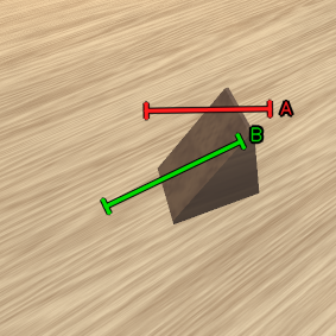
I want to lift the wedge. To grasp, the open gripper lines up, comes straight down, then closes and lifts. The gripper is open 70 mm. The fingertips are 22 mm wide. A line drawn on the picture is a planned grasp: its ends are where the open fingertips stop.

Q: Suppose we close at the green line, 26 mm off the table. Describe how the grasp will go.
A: A finger hits the wedge on the way in.
